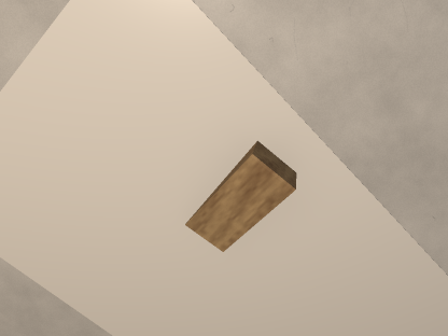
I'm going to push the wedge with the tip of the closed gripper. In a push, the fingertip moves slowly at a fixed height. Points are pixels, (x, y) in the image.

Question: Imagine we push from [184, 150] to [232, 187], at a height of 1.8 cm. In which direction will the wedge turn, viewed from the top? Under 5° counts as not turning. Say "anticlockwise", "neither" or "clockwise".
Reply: neither
